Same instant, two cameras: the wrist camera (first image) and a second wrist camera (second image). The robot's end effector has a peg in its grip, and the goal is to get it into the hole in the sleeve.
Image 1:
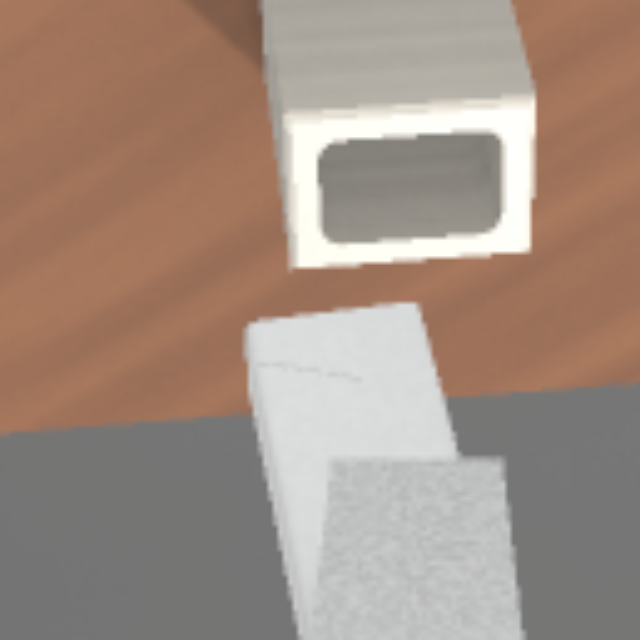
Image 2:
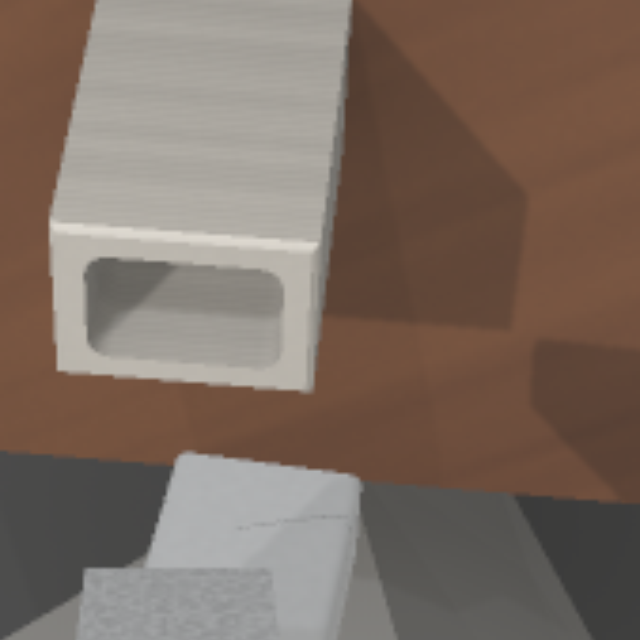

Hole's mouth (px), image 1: (411, 188)
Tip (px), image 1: (333, 351)
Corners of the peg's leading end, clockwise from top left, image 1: (244, 322), (419, 300), (418, 377), (249, 399)
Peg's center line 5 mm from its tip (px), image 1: (348, 416)
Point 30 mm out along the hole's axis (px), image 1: (478, 532)
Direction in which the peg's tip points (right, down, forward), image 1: [-0.19, -0.80, 0.57]
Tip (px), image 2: (266, 508)
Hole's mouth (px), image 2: (183, 314)
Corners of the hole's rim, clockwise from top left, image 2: (83, 255), (284, 271), (280, 370), (87, 355)
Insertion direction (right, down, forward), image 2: [0.12, -0.82, 0.57]
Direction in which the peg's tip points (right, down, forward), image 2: [0.19, -0.74, 0.65]
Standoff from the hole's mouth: 14.2 mm
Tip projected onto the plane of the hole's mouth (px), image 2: (291, 319)
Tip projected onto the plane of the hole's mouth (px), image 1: (311, 199)
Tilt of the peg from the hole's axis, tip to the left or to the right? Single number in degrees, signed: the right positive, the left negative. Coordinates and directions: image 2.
5
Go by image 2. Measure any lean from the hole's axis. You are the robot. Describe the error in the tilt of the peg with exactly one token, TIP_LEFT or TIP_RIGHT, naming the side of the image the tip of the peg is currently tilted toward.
TIP_RIGHT
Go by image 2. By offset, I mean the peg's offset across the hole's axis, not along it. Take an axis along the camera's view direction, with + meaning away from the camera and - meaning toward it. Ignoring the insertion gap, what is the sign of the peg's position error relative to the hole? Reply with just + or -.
-
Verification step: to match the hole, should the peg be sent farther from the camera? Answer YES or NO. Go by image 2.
YES
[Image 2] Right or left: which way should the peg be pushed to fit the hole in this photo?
It should be pushed to the left.
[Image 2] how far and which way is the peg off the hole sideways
6.0 mm right
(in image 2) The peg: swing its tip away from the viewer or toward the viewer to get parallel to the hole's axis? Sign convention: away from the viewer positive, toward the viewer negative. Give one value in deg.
-6
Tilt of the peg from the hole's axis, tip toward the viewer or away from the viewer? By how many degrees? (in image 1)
Toward, 7°
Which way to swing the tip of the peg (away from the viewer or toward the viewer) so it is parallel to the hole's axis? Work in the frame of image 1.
Away
